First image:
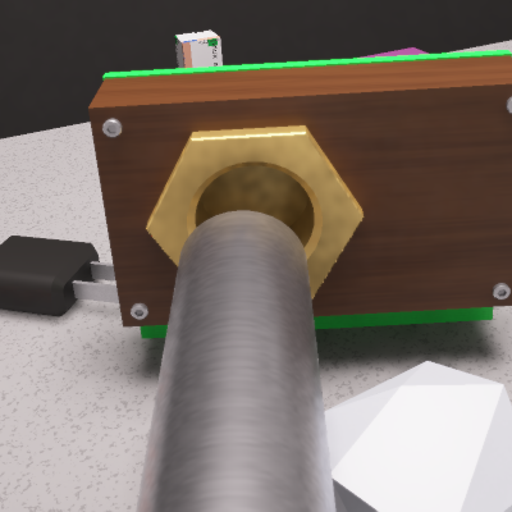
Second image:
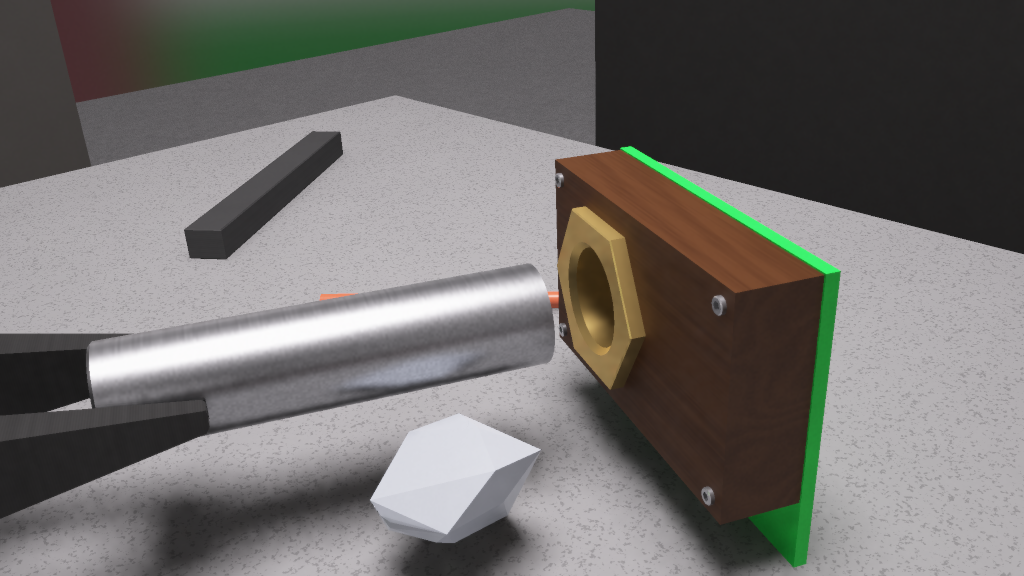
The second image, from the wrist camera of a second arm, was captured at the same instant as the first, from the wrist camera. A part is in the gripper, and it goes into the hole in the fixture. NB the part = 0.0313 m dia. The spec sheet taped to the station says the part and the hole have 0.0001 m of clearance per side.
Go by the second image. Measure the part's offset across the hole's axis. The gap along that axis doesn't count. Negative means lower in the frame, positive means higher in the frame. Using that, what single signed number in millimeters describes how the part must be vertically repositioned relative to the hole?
+1 mm

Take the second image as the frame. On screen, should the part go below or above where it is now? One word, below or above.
above

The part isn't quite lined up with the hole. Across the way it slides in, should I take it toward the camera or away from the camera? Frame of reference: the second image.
toward

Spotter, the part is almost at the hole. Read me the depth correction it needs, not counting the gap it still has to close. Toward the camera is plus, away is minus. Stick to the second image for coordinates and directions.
+4 mm
